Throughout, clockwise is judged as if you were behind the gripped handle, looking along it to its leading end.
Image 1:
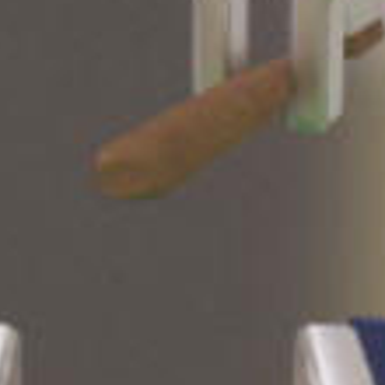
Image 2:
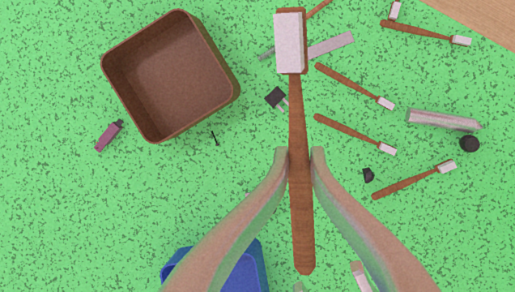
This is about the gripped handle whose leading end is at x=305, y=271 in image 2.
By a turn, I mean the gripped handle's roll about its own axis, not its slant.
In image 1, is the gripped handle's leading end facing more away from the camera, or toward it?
Toward
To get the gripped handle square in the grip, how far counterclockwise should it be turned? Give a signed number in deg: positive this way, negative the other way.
9
